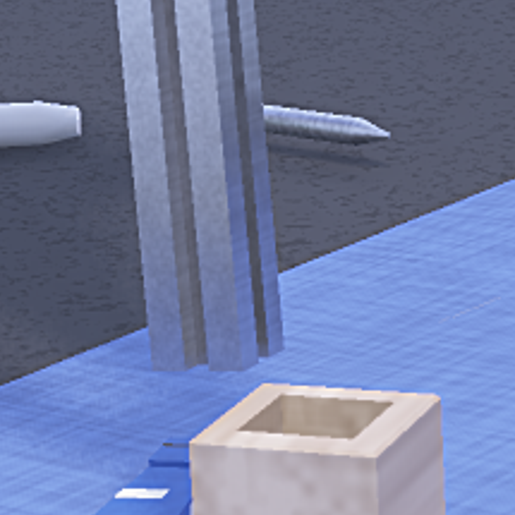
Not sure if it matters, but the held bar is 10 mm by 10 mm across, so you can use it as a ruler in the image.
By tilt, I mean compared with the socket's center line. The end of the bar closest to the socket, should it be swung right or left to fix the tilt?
It should be swung left.

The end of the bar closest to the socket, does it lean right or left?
It leans right.

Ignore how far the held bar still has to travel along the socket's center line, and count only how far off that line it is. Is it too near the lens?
No

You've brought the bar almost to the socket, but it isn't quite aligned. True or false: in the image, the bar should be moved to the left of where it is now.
False

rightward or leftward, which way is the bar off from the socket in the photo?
leftward

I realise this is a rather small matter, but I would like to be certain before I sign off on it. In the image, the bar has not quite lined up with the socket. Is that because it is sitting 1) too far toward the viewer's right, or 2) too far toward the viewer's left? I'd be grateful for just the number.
2

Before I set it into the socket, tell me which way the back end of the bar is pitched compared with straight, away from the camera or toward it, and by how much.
Away from the camera by 4.9°

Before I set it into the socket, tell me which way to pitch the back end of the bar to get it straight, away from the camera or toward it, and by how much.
Toward the camera by 4.9°
